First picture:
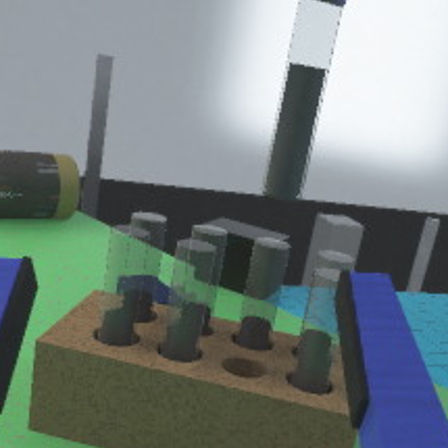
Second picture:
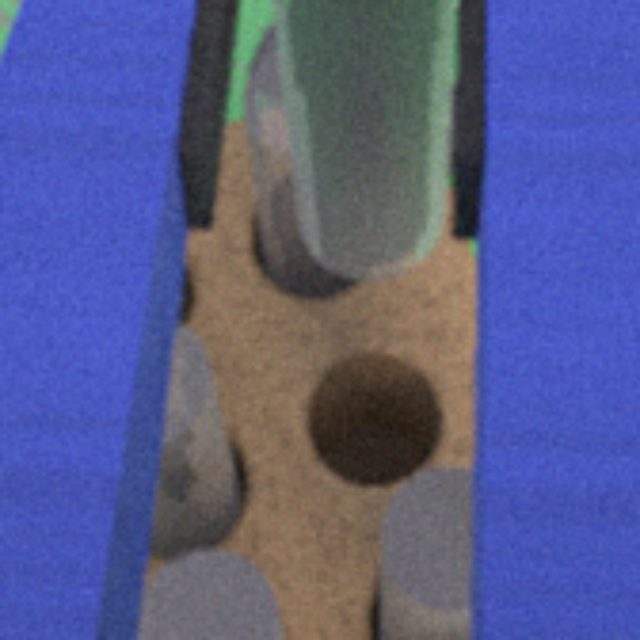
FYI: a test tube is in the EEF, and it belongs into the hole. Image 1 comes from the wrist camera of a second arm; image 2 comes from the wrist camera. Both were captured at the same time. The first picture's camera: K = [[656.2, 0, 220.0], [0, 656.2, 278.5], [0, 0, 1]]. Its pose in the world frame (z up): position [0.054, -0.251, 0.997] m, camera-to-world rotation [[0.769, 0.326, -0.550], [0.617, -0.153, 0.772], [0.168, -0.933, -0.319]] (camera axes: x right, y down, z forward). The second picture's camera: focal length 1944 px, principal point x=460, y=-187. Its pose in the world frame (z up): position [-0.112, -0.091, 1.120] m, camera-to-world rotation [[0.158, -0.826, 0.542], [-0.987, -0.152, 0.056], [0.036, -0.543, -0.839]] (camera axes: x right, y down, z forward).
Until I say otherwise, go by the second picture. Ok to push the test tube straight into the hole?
Yes. It's lined up and straight, so push it straight in.
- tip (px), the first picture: x=280, y=196
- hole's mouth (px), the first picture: x=243, y=366
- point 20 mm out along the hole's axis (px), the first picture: x=254, y=311
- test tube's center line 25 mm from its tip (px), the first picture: x=297, y=114
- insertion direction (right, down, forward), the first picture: [-0.17, 0.93, 0.32]
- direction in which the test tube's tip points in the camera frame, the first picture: [-0.17, 0.94, 0.31]
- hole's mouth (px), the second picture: x=374, y=417
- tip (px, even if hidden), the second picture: x=371, y=214
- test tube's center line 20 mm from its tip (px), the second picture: x=368, y=119
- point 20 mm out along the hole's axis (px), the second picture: x=374, y=362
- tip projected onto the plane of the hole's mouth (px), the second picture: x=373, y=409
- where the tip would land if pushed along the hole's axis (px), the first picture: x=246, y=366

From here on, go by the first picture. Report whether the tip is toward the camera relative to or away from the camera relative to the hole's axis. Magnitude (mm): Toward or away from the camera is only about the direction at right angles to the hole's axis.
0.2 mm toward

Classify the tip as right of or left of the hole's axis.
right

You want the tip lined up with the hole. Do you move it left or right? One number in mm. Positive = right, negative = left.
-0.9
